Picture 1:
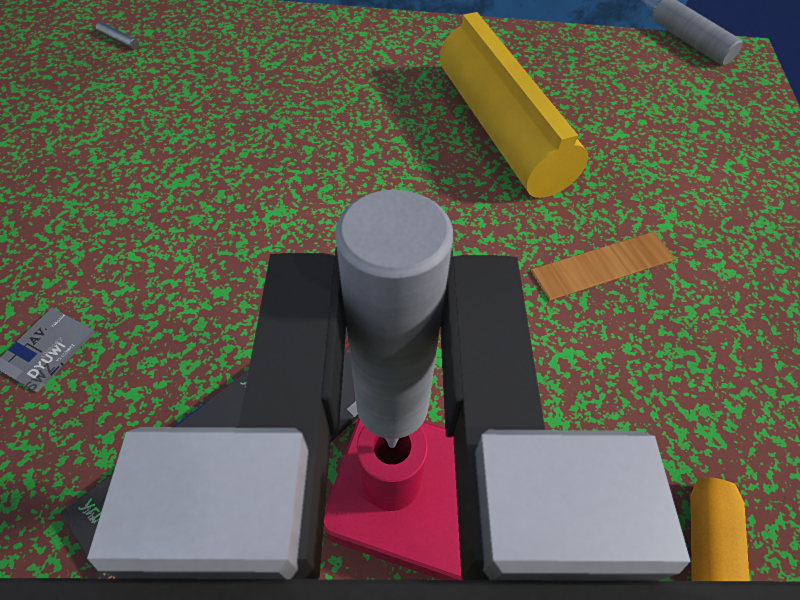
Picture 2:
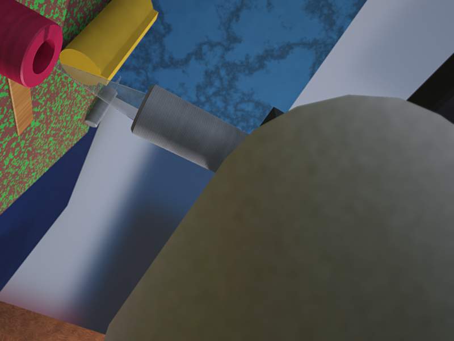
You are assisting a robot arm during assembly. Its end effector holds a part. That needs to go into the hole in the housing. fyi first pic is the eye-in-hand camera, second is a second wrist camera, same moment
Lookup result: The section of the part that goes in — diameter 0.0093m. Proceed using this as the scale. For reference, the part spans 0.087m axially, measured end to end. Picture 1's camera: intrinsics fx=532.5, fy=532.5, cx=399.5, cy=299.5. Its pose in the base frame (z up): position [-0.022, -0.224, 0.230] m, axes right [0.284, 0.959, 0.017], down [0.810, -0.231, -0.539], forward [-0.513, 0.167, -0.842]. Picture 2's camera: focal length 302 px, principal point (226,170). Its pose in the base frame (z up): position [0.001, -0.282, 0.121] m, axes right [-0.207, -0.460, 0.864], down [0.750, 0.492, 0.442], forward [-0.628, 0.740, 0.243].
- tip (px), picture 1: (392,444)
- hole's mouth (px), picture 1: (392,445)
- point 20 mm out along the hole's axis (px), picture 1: (392,420)
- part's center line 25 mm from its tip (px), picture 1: (392,406)
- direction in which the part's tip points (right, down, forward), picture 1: [-0.02, 0.57, 0.82]
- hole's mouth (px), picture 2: (44,56)
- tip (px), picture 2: (55,64)
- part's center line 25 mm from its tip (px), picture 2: (139,106)
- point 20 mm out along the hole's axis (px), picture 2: (111,92)
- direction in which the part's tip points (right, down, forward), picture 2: [-0.87, -0.42, -0.28]
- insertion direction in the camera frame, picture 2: [-0.86, -0.44, -0.24]
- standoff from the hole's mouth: 3.8 mm
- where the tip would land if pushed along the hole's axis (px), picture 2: (42,57)
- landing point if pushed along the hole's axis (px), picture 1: (392,448)
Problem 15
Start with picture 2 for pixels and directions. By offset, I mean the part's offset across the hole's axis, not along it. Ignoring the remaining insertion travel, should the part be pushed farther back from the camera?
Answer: Yes.
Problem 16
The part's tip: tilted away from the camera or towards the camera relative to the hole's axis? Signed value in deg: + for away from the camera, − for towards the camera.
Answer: -2
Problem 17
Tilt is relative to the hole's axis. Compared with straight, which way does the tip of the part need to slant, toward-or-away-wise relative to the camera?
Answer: Away from the camera
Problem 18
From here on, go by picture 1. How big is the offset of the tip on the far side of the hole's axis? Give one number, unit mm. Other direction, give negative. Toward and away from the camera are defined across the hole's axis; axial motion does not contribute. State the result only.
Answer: -1.0
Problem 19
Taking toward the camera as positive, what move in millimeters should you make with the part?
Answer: -1.0 mm
